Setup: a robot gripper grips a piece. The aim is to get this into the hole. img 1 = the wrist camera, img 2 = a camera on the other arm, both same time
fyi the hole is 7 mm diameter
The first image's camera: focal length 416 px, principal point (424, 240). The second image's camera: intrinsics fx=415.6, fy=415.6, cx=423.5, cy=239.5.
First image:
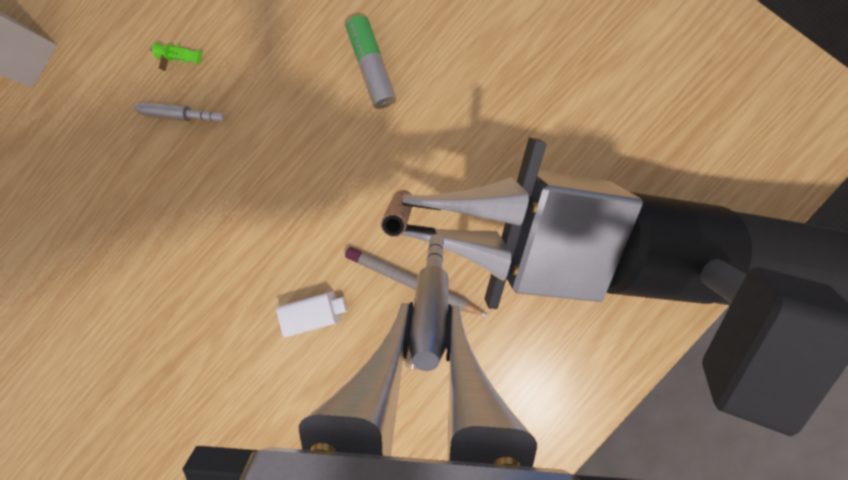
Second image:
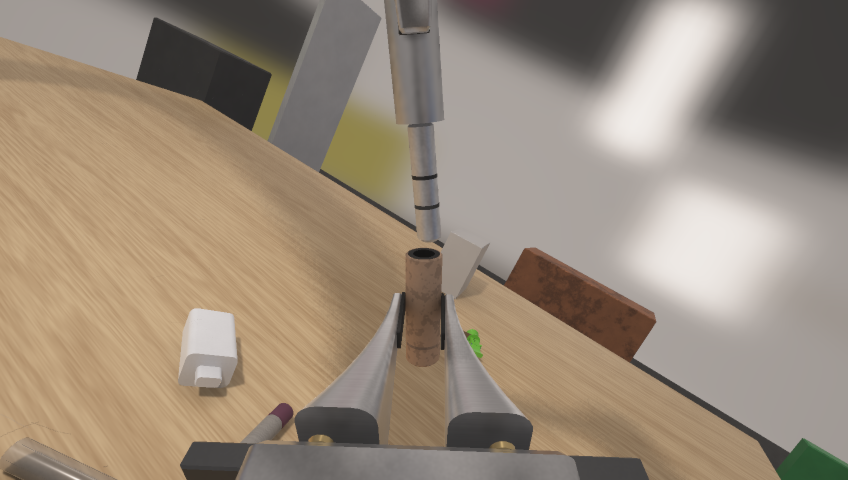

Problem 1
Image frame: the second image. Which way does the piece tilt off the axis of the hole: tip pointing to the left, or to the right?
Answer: right
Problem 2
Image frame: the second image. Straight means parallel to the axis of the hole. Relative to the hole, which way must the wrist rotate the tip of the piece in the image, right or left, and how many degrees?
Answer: Left, 5.2 degrees
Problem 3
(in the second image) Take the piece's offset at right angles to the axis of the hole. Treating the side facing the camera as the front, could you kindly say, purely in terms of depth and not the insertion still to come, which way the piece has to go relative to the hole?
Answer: Toward the back
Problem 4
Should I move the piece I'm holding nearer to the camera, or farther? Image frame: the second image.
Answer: I should move it farther.
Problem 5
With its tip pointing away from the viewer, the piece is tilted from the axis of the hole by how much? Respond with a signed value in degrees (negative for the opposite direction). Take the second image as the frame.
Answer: 1.1
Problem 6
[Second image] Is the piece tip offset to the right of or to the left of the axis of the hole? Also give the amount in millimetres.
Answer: right, 1.6 mm
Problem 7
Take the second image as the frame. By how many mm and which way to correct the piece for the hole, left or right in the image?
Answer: 1.6 mm left
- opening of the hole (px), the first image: (393, 225)
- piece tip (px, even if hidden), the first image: (436, 240)
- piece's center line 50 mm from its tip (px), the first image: (430, 313)
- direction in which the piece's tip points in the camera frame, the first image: [0.07, -0.47, 0.88]
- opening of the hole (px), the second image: (423, 253)
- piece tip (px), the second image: (429, 239)
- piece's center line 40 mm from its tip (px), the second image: (416, 76)
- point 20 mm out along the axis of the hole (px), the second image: (424, 192)
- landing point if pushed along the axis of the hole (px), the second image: (428, 280)
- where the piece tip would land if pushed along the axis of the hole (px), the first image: (437, 229)
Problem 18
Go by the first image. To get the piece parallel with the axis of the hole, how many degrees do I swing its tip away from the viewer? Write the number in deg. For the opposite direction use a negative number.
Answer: 5.1
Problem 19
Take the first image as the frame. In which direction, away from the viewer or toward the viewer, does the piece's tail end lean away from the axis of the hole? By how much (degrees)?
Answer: away, 5.1 degrees
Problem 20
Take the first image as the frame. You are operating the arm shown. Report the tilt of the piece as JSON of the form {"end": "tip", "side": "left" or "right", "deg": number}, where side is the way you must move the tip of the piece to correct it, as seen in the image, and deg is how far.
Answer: {"end": "tip", "side": "right", "deg": 1.5}
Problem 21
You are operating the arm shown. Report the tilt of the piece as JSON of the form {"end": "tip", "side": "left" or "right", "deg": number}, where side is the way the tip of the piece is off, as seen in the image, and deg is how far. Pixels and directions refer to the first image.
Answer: {"end": "tip", "side": "left", "deg": 1.5}
